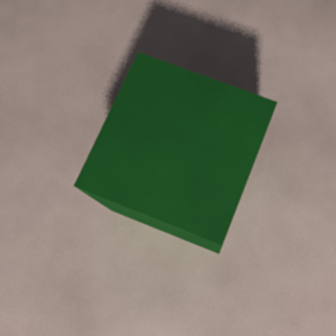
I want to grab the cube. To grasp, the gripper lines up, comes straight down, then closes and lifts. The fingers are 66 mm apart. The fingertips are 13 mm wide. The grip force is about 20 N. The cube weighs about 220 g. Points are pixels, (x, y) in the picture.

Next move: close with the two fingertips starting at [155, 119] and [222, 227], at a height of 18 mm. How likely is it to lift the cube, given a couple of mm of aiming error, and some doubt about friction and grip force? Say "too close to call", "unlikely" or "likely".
unlikely
